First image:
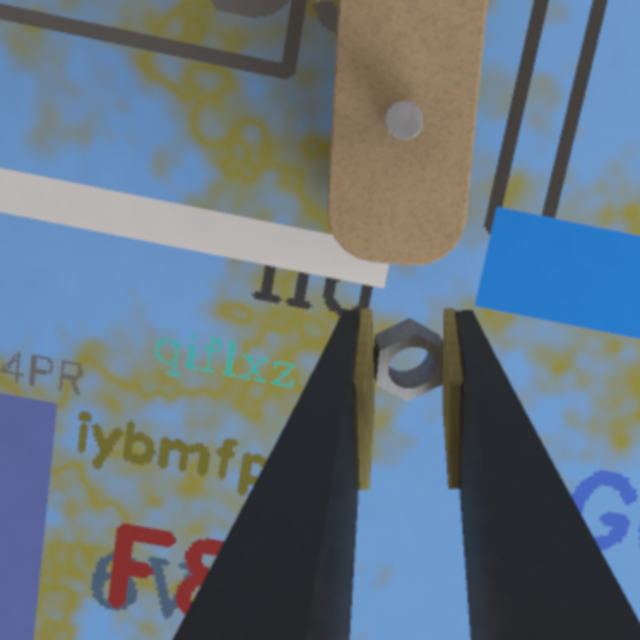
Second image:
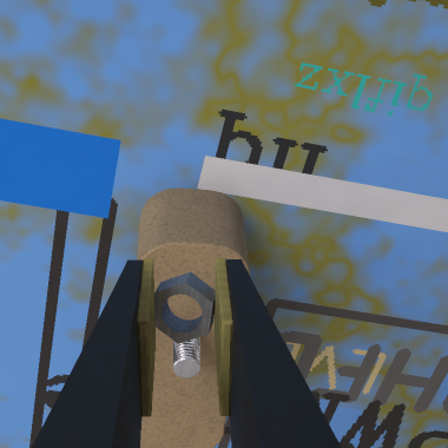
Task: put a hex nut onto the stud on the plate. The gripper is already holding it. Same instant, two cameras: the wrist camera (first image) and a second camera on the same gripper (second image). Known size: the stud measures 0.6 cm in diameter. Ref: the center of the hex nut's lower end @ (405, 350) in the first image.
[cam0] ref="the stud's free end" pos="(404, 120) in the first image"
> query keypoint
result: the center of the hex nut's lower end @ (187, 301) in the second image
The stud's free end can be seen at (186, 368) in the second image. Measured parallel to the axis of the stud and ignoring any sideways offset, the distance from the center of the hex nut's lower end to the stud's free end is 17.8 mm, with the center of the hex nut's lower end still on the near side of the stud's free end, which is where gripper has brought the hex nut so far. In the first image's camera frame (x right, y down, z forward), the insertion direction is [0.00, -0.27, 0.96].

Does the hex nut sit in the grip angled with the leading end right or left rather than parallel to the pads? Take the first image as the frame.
Left

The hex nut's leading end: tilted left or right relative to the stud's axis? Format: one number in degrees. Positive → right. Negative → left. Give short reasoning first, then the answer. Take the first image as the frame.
Leading end at (405, 350)
10 mm back along its center line: (418, 386)
If it were straight, that would be at (405, 368)
The difference has a component of 13.6 px right
At about 7.36 px/mm, that's 13.6 / 7.36 = 1.8 mm
Its rear end leans asin(1.8 / 10) = 10° that way, so its leading end points left
Answer: -10

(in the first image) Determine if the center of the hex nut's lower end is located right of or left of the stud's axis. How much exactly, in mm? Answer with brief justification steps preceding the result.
Leading end at (405, 350), stud at (404, 120)
Gap along the axis ≈ 17.8 mm
Pushed straight on, it lands at (405, 324)
Its miss has a component of 0.5 px right
Scale that way ≈ 6.25 px/mm
Offset = 0.5 / 6.25 = 0.1 mm
Answer: 0.1 mm right

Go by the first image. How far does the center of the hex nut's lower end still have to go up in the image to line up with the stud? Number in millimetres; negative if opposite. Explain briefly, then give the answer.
Leading end at (405, 350), stud at (404, 120)
Gap along the axis ≈ 17.8 mm
Pushed straight on, it lands at (405, 324)
Its miss has a component of 203.9 px down in the image
Scale that way ≈ 6.3 px/mm
Offset = 203.9 / 6.3 = 32.4 mm
Answer: 32.4

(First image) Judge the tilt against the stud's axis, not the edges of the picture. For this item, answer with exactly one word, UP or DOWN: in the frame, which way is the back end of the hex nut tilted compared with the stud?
DOWN

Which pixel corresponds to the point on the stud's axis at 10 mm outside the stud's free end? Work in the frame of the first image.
(404, 120)

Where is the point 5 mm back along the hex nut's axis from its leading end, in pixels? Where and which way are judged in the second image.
(181, 313)

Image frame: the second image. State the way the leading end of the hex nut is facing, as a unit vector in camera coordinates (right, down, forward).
[0.18, -0.40, 0.90]

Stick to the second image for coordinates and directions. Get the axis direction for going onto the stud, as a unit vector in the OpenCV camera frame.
[-0.01, -0.64, 0.77]

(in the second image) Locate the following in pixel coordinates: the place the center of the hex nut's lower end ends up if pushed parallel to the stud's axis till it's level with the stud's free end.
(186, 241)
